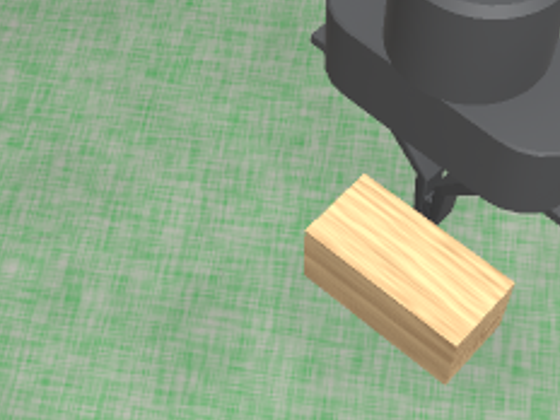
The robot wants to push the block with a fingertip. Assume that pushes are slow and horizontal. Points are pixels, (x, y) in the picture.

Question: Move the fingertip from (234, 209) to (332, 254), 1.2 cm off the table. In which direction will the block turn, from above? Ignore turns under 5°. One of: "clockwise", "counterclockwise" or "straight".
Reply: straight
